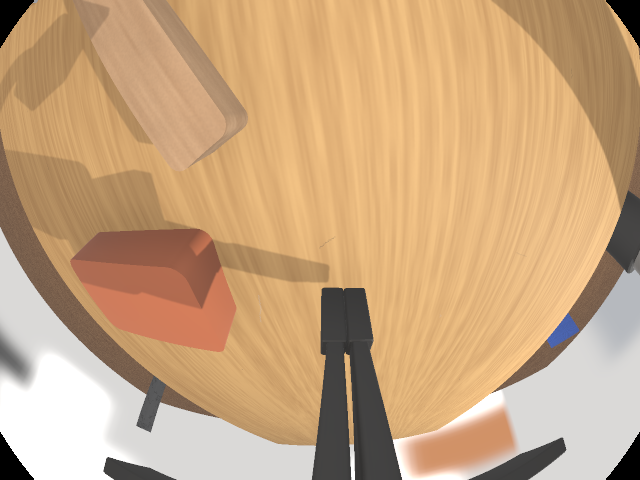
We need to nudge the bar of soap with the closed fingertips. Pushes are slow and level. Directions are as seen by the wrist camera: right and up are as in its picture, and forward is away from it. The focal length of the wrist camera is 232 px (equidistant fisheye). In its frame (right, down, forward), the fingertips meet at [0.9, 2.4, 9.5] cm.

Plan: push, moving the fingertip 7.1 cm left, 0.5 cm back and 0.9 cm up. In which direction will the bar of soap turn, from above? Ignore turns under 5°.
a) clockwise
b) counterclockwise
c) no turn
b
